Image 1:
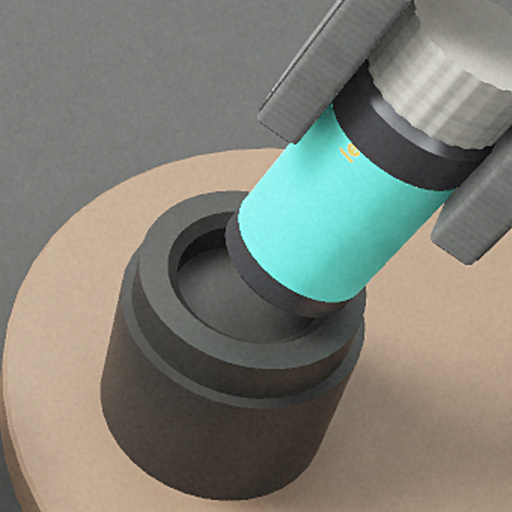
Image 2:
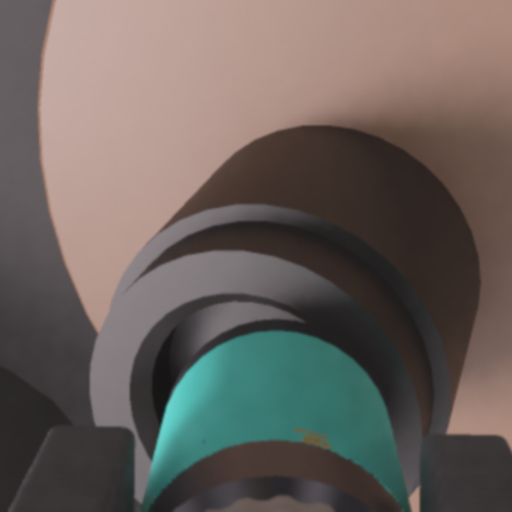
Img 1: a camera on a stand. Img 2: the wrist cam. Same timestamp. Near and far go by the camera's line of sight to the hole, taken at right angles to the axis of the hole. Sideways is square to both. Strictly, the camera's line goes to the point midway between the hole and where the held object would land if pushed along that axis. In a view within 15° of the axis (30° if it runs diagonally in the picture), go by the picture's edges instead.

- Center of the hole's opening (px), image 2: (249, 413)

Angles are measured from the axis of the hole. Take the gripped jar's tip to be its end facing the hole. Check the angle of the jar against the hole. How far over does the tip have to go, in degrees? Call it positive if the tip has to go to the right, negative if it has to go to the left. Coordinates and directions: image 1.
+16.9°

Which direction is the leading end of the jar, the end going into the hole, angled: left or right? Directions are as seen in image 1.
left
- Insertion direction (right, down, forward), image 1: [-0.02, 0.68, 0.74]
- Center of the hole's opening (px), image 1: (251, 275)
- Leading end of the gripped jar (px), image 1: (282, 267)
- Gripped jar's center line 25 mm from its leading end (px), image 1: (362, 174)
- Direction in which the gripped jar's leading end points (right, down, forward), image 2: [0.01, -0.02, 1.00]
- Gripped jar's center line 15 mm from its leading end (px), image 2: (276, 480)

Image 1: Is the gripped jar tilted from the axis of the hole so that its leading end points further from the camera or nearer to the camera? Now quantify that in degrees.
8.8 degrees nearer
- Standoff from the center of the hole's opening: 3.4 mm

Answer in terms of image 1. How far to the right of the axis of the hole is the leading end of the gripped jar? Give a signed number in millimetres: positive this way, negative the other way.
4.4
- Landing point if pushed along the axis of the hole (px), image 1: (277, 279)
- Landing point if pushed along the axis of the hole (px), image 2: (284, 406)
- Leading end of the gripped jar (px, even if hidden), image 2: (276, 422)
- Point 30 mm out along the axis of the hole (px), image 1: (288, 159)
